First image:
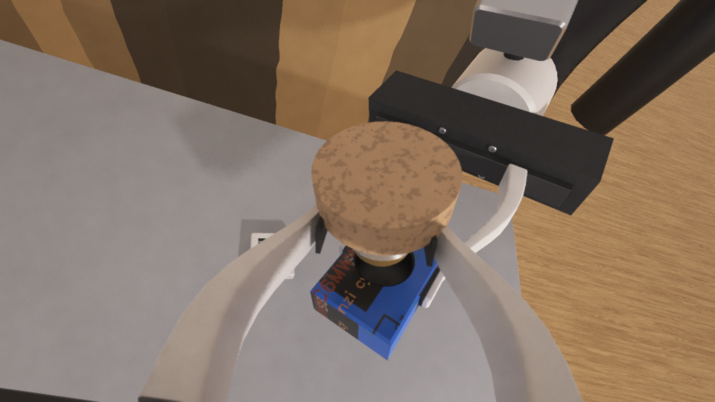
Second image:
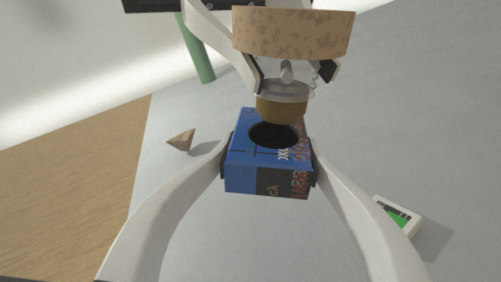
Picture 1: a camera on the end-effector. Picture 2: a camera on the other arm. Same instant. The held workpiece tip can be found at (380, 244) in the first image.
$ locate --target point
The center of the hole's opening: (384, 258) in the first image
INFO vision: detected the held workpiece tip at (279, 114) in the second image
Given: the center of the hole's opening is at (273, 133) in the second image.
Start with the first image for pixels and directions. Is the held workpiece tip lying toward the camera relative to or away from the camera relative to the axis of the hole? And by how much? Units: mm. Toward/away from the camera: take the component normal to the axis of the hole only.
0.0 mm
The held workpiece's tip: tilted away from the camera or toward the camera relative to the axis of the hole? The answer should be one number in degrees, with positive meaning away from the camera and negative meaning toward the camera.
2
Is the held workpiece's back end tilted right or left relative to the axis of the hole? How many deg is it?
left, 1 degree
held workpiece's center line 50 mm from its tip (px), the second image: (291, 14)
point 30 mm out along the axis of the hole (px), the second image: (279, 85)
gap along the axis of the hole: 12.4 mm
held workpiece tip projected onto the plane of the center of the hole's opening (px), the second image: (277, 133)
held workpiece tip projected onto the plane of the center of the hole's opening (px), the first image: (379, 257)
